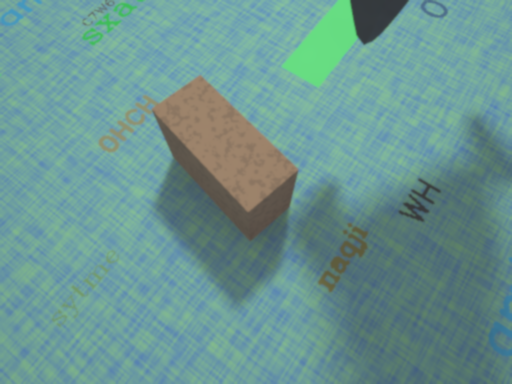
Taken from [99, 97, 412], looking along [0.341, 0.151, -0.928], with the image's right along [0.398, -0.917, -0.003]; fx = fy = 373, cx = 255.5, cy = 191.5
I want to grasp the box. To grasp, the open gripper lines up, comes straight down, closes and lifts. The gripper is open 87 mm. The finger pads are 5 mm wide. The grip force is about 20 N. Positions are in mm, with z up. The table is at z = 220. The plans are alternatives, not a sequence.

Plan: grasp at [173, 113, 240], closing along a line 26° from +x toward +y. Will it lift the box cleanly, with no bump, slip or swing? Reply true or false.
false

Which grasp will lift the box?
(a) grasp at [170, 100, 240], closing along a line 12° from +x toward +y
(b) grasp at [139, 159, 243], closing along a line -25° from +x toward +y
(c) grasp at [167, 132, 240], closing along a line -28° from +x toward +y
(c)

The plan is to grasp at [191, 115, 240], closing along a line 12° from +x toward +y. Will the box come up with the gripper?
No

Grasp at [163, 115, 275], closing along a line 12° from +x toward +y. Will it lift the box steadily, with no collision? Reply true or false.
false

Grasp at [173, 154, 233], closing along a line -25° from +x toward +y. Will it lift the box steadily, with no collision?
Yes

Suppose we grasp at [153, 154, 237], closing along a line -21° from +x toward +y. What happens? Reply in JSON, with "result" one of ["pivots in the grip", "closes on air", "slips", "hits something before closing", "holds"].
{"result": "holds"}

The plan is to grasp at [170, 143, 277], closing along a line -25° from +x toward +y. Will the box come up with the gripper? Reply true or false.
false
